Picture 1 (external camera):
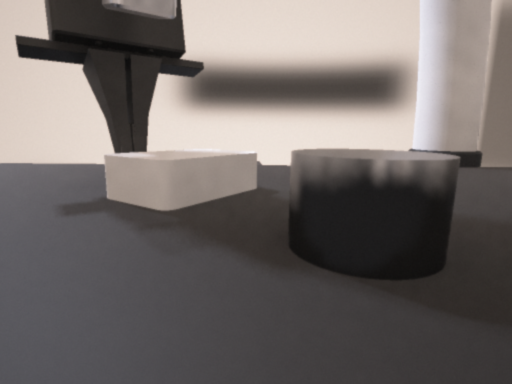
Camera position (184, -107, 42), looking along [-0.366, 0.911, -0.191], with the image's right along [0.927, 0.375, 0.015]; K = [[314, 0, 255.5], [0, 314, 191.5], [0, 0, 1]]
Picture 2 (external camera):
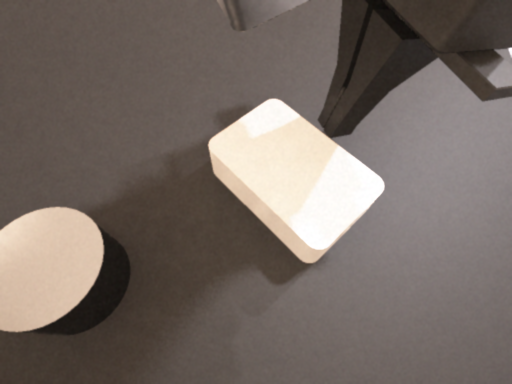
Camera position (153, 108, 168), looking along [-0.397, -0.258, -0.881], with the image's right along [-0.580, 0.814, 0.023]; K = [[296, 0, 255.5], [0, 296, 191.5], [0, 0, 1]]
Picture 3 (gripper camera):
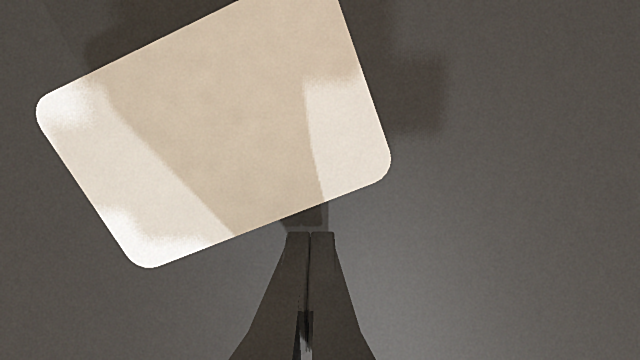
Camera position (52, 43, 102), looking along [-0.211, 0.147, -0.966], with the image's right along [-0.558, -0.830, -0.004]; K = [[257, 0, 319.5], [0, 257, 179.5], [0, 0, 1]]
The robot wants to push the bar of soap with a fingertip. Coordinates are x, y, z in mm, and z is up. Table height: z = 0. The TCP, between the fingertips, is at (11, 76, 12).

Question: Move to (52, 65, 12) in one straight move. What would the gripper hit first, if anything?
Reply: The bar of soap

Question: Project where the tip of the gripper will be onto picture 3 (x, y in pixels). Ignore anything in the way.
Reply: (269, 148)

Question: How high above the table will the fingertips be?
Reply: 12 mm

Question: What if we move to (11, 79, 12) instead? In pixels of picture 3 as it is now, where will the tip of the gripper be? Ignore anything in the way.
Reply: (304, 254)
